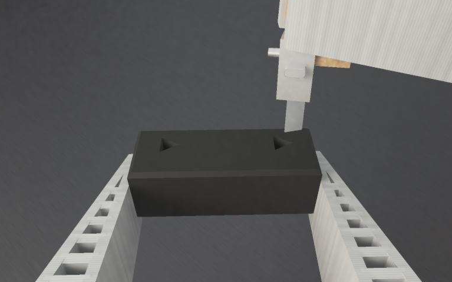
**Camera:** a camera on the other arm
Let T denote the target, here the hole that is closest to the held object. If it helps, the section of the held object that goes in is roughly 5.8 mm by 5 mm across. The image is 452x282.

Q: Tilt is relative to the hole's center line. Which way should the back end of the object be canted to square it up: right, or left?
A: It should be canted right.

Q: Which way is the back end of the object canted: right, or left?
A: It's canted left.

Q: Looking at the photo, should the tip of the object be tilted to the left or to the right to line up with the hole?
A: To the left.

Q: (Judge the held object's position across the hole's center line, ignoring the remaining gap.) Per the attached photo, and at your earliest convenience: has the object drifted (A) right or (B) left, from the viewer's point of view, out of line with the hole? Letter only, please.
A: A

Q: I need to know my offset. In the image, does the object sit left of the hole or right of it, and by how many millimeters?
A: Right of it, 2.8 mm

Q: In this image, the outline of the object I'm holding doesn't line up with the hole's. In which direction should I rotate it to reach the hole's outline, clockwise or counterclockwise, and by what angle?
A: Counterclockwise, 14°.

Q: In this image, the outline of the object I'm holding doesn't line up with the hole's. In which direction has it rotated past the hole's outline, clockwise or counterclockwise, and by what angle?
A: Clockwise, 14°.

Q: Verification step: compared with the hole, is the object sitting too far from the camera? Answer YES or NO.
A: NO

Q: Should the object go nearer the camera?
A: No

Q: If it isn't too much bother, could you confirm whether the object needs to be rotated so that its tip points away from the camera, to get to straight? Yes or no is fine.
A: Yes

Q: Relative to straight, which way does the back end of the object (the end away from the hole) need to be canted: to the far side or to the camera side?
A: Camera side

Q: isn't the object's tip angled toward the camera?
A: yes
